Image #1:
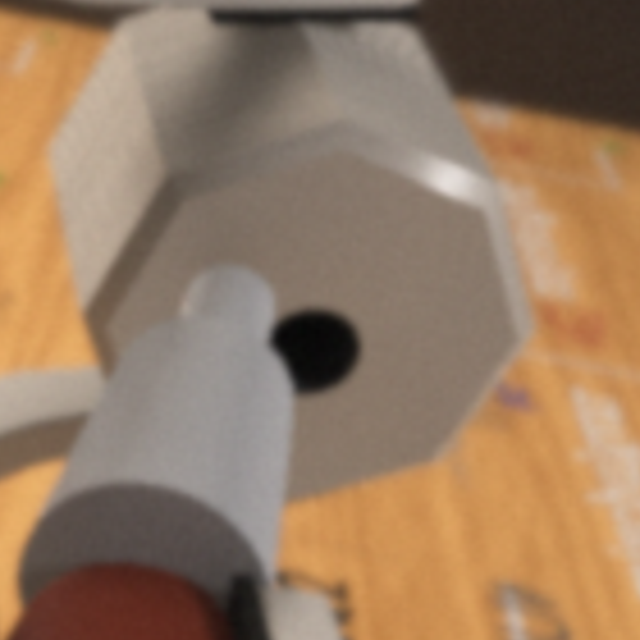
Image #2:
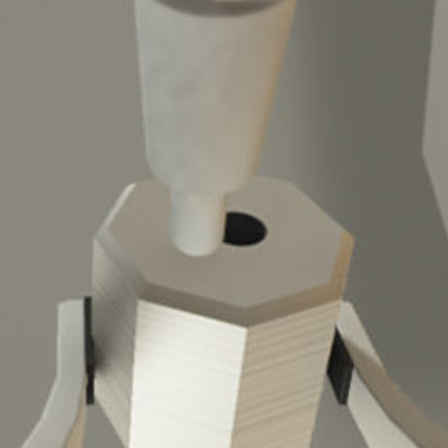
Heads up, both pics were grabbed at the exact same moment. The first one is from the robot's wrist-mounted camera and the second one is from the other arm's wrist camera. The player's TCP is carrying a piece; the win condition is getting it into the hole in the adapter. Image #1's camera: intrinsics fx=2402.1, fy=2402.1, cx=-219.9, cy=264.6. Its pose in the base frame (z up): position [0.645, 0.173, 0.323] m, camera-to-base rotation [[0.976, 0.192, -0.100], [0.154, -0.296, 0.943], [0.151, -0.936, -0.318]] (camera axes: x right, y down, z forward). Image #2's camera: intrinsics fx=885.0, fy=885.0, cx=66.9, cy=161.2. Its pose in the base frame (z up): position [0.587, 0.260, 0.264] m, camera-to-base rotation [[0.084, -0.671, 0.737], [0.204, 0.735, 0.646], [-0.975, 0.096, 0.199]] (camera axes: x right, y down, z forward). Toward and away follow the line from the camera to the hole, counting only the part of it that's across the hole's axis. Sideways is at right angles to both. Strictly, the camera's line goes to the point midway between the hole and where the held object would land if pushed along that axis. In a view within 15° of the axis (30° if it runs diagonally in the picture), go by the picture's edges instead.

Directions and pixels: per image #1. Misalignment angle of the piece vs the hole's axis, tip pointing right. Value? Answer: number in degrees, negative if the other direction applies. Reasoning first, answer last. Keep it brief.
Tip at (230, 303)
30 mm back along its center line: (166, 512)
If it were straight, that would be at (309, 557)
The difference has a component of 120.3 px left
At about 16.79 px/mm, that's 120.3 / 16.79 = 7.2 mm
Its rear end leans asin(7.2 / 30) = 14° that way, so its tip points right
Answer: 14
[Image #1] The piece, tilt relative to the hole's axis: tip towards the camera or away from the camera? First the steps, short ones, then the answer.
Tip at (230, 303)
30 mm back along its center line: (166, 512)
If it were straight, that would be at (309, 557)
The difference has a component of 69.8 px towards the camera
At about 13.43 px/mm, that's 69.8 / 13.43 = 5.2 mm
Its rear end leans asin(5.2 / 30) = 10° that way, so its tip points away from the camera
Answer: away
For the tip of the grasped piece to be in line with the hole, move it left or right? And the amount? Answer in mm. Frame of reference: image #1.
4.2 mm right
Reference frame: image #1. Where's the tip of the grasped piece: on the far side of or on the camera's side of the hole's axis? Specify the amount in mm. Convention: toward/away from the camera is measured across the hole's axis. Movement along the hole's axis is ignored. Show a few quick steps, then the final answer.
Image #1: tip at (230, 303), hole at (309, 352)
Image #2: tip at (196, 235), hole at (237, 228)
Let g be the gap along the axis, d the offset away from image #1's camera, and s the offset to the right in image #1
s ≈ -4.2 mm
In image #1 it looks -5.0 mm out along the axis: 0.55 g + 0.83 d + 0.02 s = -5.0
In image #2 it looks -1.4 mm out along the axis: 0.81 g + 0.35 d + 0.47 s = -1.4
Solving: g = 4.6 mm, d = -9.0 mm
Answer: 9.0 mm to the camera's side
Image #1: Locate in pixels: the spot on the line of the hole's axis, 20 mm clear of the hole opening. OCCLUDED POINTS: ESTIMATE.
(365, 509)
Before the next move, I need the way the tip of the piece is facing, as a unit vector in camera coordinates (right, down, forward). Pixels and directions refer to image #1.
[0.29, -0.41, 0.87]
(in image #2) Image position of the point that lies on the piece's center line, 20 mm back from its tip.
(205, 119)
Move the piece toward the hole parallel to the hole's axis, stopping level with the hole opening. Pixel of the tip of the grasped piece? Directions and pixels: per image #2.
(193, 264)
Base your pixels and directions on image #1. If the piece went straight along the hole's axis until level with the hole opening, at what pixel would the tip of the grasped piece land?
(221, 272)
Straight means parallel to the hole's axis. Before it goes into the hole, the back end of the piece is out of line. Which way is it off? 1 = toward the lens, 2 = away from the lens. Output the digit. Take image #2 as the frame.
1
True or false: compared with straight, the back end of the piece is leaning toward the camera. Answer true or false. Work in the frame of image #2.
true
